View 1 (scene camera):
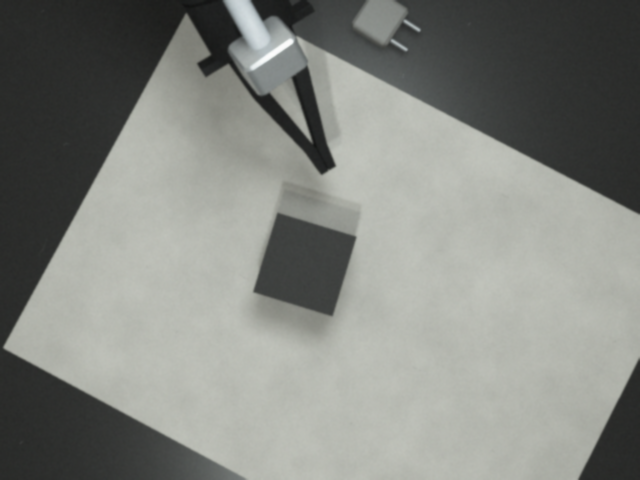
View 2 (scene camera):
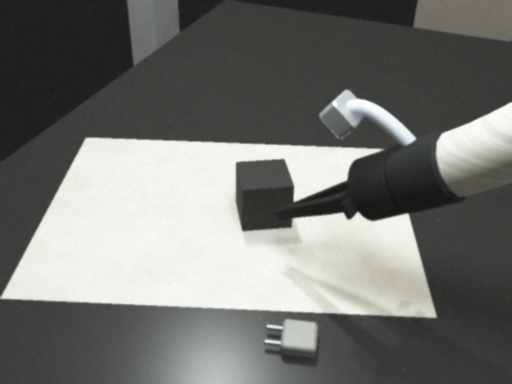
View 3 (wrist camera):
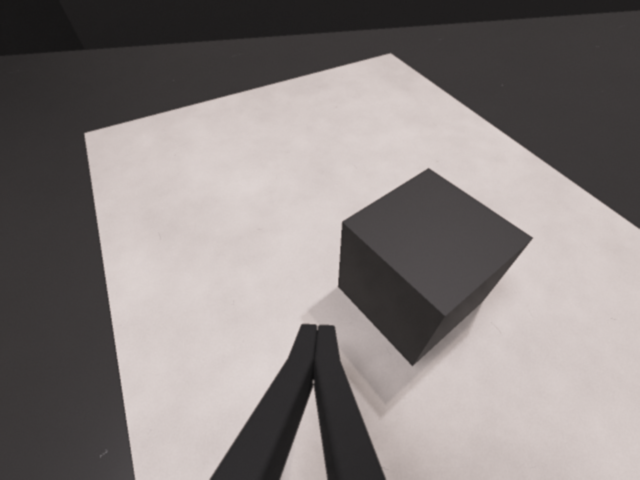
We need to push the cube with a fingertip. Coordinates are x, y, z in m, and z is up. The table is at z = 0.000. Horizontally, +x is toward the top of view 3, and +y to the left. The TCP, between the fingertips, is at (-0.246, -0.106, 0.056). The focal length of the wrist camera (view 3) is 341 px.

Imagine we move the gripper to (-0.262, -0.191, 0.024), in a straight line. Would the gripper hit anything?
No.

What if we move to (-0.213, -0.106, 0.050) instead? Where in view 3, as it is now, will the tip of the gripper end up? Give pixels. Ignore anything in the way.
(318, 276)

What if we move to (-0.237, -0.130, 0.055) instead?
(377, 320)

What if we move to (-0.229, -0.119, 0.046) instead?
(348, 310)

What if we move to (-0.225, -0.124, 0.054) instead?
(360, 295)
